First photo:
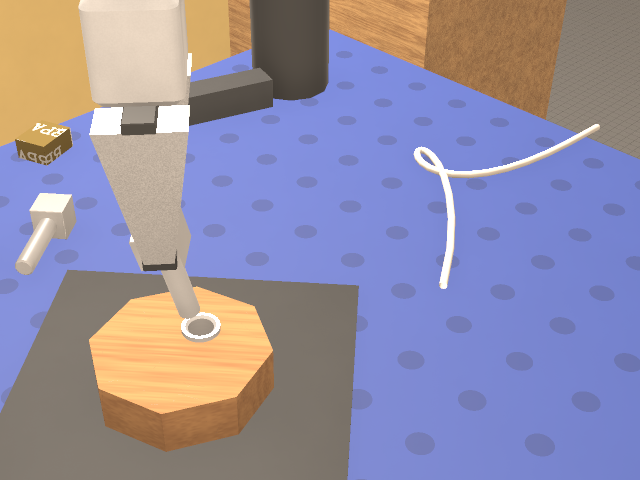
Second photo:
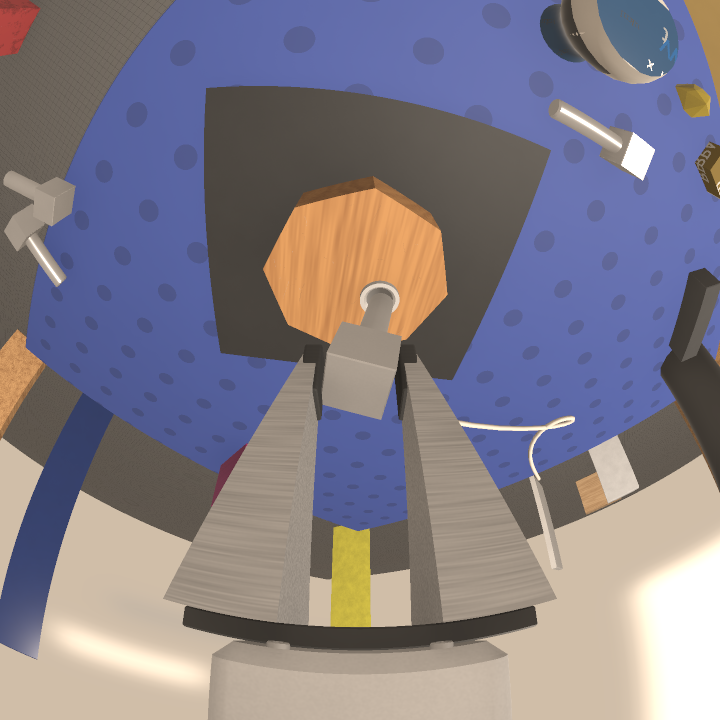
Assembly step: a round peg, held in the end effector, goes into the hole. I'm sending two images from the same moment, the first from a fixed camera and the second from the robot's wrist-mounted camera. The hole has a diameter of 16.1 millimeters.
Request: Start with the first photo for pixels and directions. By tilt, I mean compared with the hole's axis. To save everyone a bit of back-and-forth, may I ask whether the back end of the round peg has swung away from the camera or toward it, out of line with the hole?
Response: Toward

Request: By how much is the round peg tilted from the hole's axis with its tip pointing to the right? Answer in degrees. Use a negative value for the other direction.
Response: 11

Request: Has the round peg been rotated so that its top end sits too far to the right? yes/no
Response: no

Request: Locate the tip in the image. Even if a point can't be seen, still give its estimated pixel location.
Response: (189, 311)

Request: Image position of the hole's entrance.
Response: (200, 325)

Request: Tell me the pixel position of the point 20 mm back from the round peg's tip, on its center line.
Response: (181, 290)

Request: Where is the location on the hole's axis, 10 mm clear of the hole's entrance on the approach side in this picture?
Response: (199, 313)

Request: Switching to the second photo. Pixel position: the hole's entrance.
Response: (379, 300)

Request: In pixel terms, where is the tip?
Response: (381, 303)

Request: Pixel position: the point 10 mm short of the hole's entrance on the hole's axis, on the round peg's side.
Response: (380, 310)

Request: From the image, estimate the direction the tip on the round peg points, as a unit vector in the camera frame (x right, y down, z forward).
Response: [0.18, -0.55, 0.82]

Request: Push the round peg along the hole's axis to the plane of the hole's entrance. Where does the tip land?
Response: (380, 292)

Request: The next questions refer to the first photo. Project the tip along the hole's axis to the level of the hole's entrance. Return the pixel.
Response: (191, 325)

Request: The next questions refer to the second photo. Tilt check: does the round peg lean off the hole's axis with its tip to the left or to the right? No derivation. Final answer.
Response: right

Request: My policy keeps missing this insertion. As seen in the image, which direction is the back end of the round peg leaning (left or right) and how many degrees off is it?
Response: Left, 9 degrees
